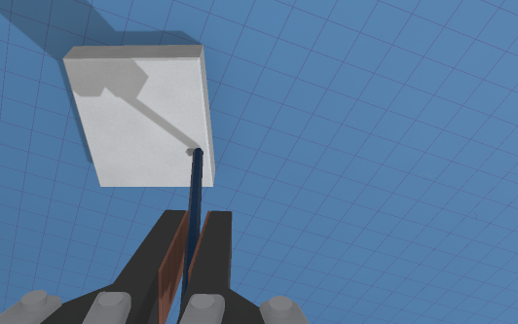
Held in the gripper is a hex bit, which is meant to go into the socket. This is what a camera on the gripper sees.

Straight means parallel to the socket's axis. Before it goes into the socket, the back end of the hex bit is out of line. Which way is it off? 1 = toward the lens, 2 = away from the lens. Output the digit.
1

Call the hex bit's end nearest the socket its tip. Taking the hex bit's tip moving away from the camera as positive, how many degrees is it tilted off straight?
9°

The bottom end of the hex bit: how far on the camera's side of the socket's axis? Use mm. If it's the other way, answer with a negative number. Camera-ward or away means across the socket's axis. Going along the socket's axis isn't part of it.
2.6

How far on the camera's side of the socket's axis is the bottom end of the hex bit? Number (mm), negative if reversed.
2.6

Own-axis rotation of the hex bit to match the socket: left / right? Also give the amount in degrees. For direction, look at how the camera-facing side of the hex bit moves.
Can't tell exactly from this view: somewhere between 10° left and 21° right. A closer look or another angle would help.

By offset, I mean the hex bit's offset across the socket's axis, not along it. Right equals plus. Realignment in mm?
-2.9 mm

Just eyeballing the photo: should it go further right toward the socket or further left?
It should go further left.
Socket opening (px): (191, 152)
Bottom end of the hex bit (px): (198, 151)
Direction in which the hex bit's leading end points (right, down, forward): [-0.09, -0.36, 0.93]
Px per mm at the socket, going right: 2.4
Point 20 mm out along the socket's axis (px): (182, 188)
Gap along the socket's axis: 1.6 mm
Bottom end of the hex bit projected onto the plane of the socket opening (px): (198, 148)
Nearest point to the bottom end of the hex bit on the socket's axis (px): (190, 154)
